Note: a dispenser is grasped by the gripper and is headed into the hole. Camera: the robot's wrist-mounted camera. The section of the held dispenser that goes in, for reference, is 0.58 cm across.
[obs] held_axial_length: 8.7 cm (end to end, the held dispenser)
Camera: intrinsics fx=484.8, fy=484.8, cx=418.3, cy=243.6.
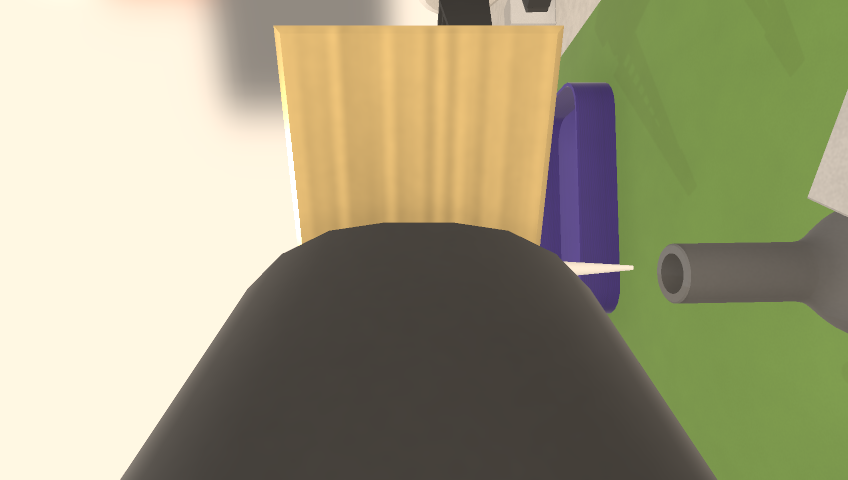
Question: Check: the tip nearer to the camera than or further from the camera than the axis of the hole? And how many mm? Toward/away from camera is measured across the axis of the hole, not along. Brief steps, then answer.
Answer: Tip at x=632, y=267, hole at x=671, y=273
Gap along the axis ≈ 9.5 mm
Pushed straight in, it lands at x=668, y=267
Its miss has a component of 2.7 px further from the camera
Scale that way ≈ 2.15 px/mm
Offset = 2.7 / 2.15 = 1.3 mm
So: further, 1.3 mm

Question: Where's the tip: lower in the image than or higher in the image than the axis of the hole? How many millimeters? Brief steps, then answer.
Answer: Tip at x=632, y=267, hole at x=671, y=273
Gap along the axis ≈ 9.5 mm
Pushed straight in, it lands at x=668, y=267
Its miss has a component of 6.5 px toward the top of the picture
Scale that way ≈ 3.93 px/mm
Offset = 6.5 / 3.93 = 1.7 mm
So: higher, 1.7 mm

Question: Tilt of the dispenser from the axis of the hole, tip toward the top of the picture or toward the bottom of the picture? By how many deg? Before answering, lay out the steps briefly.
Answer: Tip at x=632, y=267
10 mm back along its center line: x=593, y=268
If it were straight, that would be at x=593, y=268
The difference has a component of 0.2 px toward the bottom of the picture
At about 3.92 px/mm, that's 0.2 / 3.92 = 0.1 mm
Its tail end leans asin(0.1 / 10) = 1° that way, so its tip points toward the top of the picture
So: up, 1°

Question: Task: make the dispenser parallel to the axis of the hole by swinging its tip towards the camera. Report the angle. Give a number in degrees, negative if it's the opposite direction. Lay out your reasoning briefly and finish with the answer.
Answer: If it were straight, the dispenser would be seen about 64° from end-on
It's seen about 65° from end-on
Its tail end leans 65 - 64 = 1° further from the camera, so its tip points nearer to the camera
So: -1

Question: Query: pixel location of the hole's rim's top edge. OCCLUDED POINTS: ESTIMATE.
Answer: x=670, y=253

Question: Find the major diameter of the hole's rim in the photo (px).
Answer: 41 px

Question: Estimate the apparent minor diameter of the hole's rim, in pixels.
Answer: 22 px

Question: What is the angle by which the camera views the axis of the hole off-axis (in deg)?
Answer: 61°
